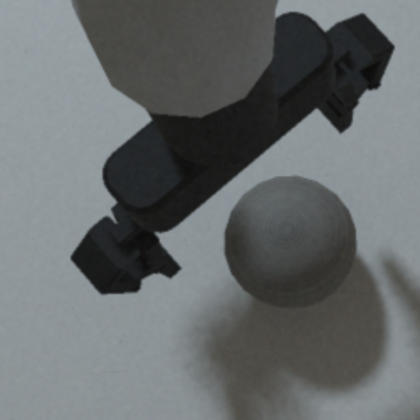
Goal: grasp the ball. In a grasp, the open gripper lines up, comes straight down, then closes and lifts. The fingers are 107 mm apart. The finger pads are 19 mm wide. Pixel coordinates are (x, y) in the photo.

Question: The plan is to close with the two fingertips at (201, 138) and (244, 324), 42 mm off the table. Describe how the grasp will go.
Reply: A finger catches its edge, and pushes it aside.
